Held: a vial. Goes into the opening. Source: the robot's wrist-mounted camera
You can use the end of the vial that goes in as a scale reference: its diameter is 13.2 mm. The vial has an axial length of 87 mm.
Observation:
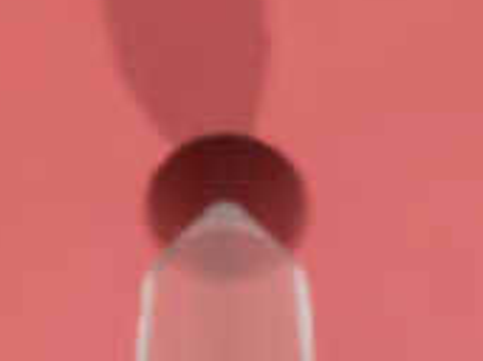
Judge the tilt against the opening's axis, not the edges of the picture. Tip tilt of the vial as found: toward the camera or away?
As found, the tip is tilted 2° away from the camera.

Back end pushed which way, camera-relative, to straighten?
Away from the camera.
